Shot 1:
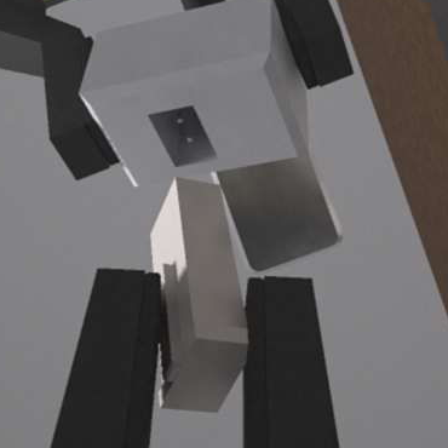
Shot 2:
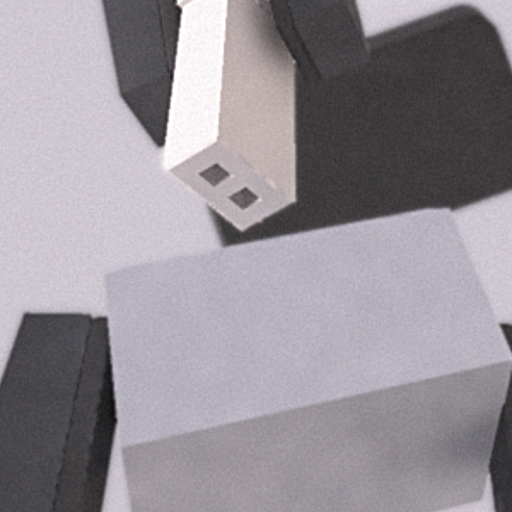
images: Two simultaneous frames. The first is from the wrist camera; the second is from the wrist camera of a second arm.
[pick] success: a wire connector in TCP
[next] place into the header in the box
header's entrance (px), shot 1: (183, 137)
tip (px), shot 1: (184, 208)
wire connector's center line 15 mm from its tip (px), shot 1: (196, 295)
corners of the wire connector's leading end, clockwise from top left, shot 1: (175, 175), (220, 183), (193, 239), (150, 232)
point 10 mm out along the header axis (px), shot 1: (177, 189)
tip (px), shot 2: (230, 186)
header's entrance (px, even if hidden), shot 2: (254, 302)
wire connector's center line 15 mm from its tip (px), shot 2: (236, 78)
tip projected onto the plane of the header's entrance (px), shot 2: (249, 274)
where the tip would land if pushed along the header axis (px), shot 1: (190, 156)
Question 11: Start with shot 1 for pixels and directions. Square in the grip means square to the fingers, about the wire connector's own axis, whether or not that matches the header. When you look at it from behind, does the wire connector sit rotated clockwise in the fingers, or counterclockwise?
clockwise
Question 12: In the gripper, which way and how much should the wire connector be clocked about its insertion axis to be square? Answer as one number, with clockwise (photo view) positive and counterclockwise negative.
-17.7°
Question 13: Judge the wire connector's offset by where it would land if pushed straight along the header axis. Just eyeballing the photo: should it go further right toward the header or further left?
It should go further left.
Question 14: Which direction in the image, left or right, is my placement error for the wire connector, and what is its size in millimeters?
Right, 1.4 mm
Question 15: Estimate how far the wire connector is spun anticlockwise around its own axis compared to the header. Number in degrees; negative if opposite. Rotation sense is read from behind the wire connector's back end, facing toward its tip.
-39.0
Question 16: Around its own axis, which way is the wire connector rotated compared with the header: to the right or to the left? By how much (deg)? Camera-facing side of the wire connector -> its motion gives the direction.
39.0 degrees right
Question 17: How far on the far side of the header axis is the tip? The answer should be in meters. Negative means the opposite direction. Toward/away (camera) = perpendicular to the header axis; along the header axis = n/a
0.0039
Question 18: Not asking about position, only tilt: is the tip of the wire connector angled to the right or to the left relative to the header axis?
left
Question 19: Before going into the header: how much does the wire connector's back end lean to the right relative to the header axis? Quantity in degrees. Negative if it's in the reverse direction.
10.3
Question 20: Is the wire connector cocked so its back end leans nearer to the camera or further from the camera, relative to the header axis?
nearer
